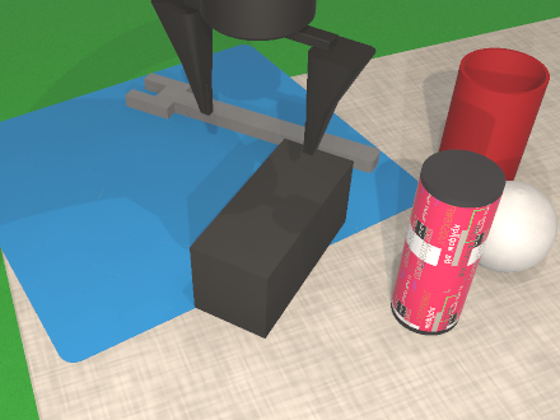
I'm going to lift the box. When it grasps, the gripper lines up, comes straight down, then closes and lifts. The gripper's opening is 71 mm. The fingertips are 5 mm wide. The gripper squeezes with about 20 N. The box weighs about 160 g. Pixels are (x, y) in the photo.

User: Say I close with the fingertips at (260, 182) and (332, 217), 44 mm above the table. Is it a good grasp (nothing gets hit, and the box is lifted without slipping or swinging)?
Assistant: Yes.
